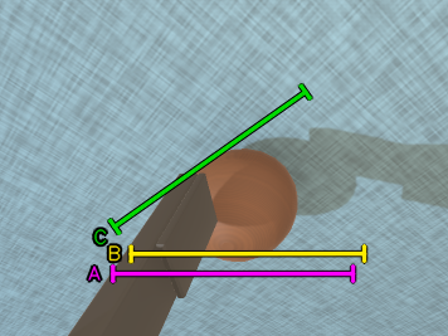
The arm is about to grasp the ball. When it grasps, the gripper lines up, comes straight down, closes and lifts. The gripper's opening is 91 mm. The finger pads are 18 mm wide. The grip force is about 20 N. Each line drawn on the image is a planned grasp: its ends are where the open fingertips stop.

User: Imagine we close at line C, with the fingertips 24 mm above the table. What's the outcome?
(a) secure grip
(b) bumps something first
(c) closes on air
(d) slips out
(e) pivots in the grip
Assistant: d
